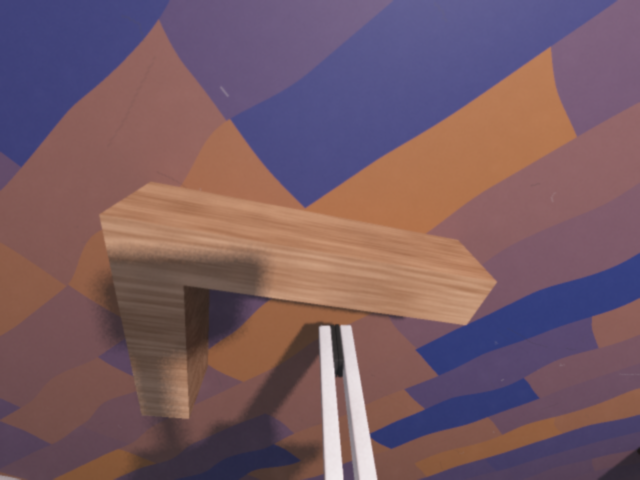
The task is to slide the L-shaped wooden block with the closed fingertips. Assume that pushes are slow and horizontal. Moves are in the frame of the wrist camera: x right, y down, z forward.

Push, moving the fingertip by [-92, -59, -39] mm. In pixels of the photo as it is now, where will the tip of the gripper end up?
[88, 207]

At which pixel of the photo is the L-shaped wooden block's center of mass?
[249, 290]

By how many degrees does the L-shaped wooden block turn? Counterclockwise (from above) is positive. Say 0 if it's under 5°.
0
